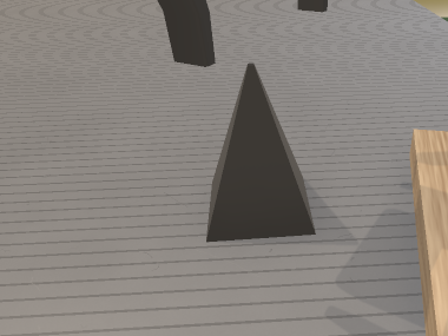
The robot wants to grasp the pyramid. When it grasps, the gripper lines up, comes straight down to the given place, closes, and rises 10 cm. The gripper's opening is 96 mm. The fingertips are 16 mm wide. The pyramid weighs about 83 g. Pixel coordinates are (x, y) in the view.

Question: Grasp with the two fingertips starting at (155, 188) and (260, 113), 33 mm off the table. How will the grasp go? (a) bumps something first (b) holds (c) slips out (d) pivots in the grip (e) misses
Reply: c
